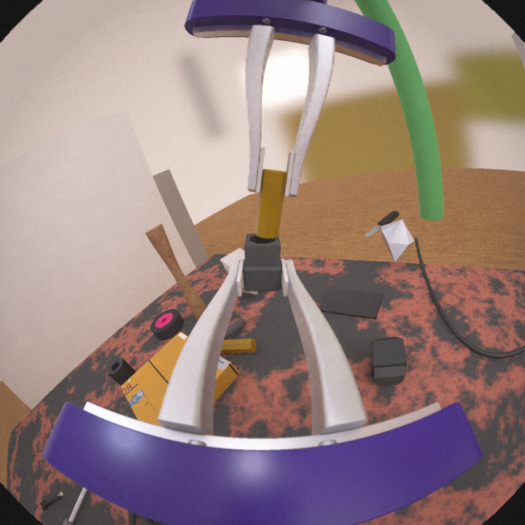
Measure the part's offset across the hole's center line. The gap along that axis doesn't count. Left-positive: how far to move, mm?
2.4 mm
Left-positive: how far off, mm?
-2.4 mm
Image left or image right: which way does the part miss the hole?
Image right
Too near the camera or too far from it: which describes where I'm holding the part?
Too far from it.
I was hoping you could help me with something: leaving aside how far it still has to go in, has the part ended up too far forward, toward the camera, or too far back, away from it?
back
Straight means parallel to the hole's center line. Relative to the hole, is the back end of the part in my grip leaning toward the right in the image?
Yes
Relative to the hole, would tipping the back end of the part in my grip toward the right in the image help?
No
